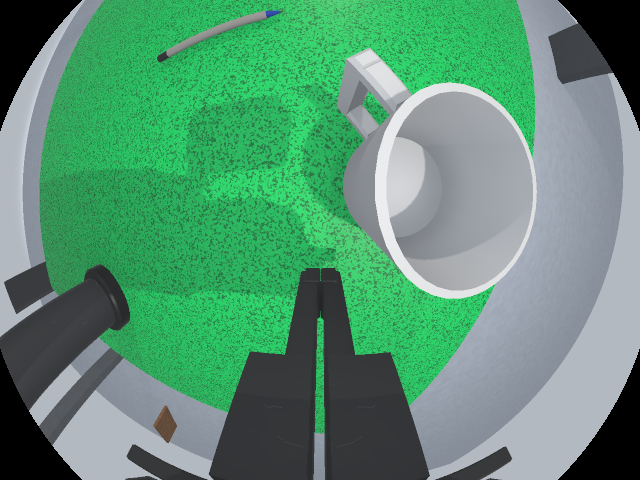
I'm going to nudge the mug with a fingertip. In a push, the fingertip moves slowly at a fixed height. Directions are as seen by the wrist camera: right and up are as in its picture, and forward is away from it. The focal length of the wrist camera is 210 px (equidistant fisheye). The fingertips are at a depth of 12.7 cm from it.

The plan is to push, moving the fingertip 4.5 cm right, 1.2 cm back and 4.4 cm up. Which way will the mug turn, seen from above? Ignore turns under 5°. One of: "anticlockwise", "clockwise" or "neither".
anticlockwise

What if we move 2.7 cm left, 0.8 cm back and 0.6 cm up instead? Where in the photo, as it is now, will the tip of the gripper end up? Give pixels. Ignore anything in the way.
(275, 277)

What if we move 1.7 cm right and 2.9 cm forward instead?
(342, 277)

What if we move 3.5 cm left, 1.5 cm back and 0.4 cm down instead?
(258, 297)

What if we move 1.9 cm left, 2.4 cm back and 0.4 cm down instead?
(283, 303)

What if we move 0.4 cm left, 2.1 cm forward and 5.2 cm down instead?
(315, 343)

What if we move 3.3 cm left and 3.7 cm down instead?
(271, 337)
